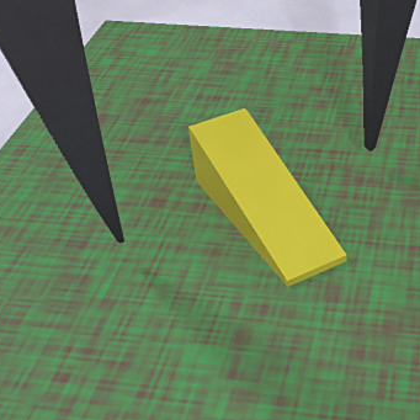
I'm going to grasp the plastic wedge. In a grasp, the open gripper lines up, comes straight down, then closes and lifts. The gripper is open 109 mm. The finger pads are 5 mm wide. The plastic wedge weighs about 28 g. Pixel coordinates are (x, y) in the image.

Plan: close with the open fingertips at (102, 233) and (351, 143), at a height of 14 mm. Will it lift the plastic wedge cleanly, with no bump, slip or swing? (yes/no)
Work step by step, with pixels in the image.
Way in: clear.
The fingers overlap it by 6 mm from their tips.
Width at the pads: 25 mm
Once gripped, the pads press on it head-on.
Weight: about 28 g
Center of mass: (252, 186), 1 mm horizontally from the middle of where it's gripped
The pads can hold that.
Answer: yes
